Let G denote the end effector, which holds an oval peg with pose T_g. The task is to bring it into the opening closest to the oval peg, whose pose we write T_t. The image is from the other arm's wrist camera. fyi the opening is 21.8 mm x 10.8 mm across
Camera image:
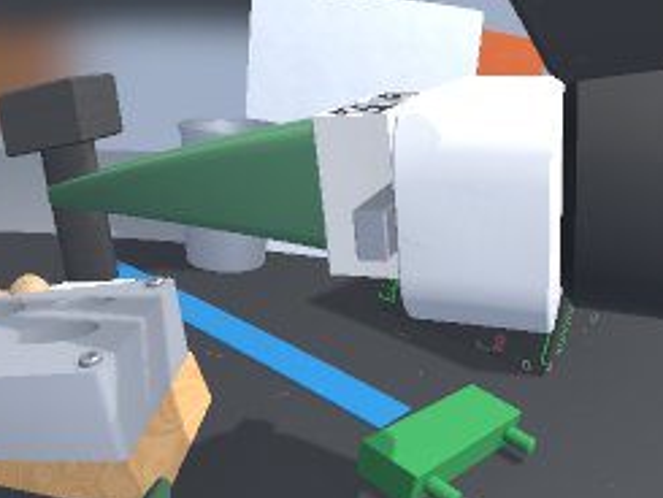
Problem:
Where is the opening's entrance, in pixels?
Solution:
(82, 302)

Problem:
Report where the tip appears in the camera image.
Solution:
(92, 278)

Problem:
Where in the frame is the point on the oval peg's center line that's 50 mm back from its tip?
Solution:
(63, 126)

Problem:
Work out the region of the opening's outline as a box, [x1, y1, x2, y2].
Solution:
[52, 295, 113, 310]

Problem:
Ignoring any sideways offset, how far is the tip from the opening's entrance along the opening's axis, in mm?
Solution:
6.7 mm

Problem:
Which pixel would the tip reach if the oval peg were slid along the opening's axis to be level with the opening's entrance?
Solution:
(97, 297)

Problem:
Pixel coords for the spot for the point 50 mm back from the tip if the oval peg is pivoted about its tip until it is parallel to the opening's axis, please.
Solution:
(57, 128)

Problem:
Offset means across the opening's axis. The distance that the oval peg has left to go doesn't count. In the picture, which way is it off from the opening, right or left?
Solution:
right

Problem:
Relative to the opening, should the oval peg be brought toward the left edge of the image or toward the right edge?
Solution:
It should be brought toward the left edge.

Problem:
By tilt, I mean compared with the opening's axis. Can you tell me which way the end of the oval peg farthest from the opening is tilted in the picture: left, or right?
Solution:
Right

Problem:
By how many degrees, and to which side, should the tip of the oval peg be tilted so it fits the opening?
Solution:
2° to the right

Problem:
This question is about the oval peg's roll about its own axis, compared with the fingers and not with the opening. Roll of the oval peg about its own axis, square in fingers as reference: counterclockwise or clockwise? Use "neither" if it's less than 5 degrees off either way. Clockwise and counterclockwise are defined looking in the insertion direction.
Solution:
Counterclockwise

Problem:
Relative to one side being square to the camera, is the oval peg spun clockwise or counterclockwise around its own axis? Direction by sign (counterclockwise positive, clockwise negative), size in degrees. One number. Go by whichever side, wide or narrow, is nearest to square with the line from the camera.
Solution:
-31

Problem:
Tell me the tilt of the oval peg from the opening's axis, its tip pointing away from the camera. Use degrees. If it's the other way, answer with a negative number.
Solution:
-3

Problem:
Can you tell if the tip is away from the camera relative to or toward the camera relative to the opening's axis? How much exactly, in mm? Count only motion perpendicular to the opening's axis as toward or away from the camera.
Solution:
Hard to tell from this view: somewhere between 8.0 mm toward and 4.0 mm away. A closer look or another angle would help.
